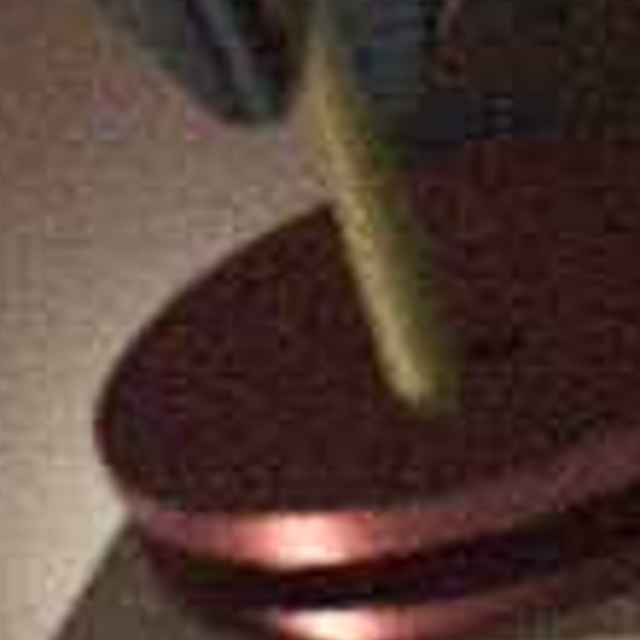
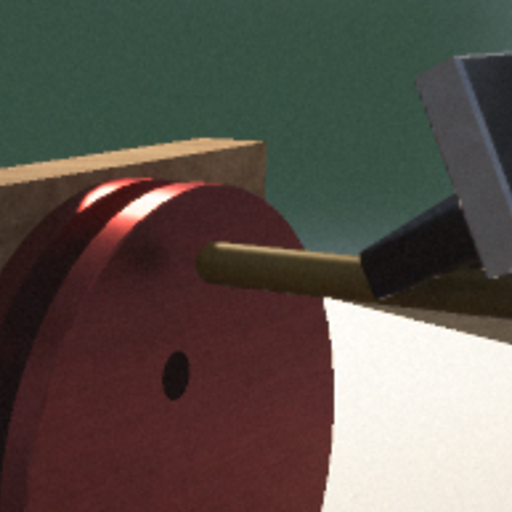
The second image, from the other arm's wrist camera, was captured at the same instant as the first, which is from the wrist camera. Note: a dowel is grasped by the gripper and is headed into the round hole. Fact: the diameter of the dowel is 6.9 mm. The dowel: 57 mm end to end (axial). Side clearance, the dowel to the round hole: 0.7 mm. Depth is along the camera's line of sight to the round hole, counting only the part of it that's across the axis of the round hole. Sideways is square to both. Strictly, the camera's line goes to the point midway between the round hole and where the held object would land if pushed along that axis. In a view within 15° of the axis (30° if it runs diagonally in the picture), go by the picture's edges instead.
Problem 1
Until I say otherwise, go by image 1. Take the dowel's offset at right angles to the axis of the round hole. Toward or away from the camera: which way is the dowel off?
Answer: Toward the camera

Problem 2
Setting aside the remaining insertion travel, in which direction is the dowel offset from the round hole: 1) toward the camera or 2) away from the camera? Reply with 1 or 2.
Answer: 1

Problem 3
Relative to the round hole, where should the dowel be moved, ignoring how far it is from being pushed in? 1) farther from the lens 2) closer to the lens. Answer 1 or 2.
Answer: 1

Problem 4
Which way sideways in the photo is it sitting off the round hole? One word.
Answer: left

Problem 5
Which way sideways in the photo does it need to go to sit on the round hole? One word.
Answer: right

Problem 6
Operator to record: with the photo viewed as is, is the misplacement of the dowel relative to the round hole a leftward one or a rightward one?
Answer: Leftward
